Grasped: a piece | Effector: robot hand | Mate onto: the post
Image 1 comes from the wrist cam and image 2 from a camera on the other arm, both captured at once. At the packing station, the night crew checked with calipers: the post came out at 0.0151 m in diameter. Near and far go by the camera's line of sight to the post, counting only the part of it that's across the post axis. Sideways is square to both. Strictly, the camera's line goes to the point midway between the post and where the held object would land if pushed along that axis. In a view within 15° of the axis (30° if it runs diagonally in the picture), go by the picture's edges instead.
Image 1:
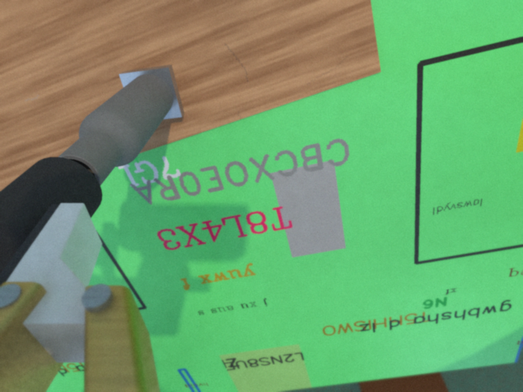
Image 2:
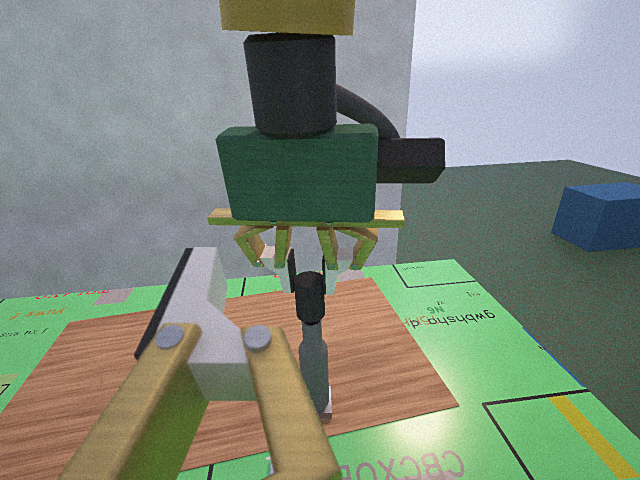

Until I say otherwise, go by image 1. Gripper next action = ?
It's lined up and straight, so slide it straight on.
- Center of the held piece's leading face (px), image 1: (66, 187)
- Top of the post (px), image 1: (75, 176)
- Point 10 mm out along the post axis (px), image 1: (59, 193)
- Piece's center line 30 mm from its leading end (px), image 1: (2, 255)
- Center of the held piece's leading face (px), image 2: (310, 313)
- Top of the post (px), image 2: (311, 319)
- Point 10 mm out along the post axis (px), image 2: (310, 308)
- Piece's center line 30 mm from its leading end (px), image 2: (308, 279)
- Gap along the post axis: 6.0 mm
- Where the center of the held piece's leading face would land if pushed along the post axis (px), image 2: (311, 320)
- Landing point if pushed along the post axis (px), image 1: (76, 178)

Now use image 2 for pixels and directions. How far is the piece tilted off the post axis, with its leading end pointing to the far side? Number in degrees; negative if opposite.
0

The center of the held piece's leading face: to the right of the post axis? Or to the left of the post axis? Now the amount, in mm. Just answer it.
Left, 0.2 mm
